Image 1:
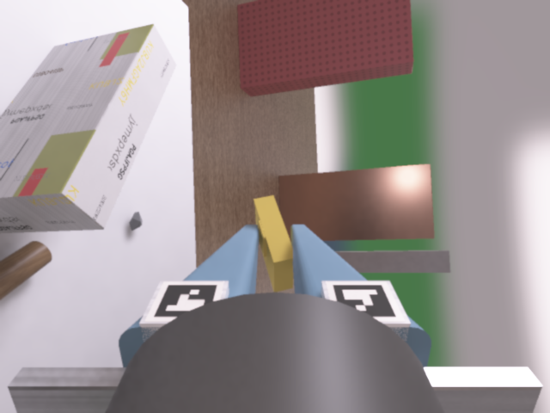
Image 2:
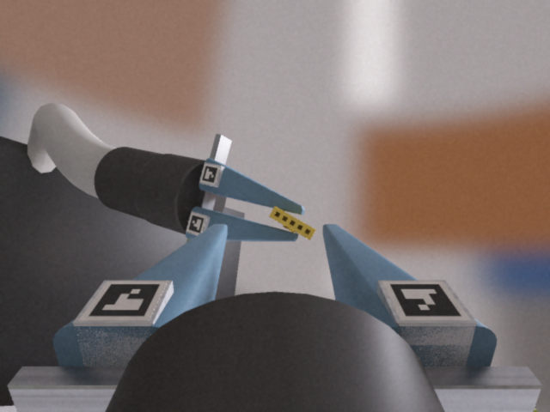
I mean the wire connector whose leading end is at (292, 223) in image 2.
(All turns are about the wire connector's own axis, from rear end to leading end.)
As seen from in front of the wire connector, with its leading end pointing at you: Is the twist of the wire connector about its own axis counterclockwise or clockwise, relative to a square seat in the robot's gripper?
clockwise
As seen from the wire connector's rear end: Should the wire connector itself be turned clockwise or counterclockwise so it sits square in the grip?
clockwise
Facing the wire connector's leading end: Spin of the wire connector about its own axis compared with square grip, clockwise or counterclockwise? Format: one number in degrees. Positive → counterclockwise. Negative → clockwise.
-15
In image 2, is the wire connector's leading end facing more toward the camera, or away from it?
toward
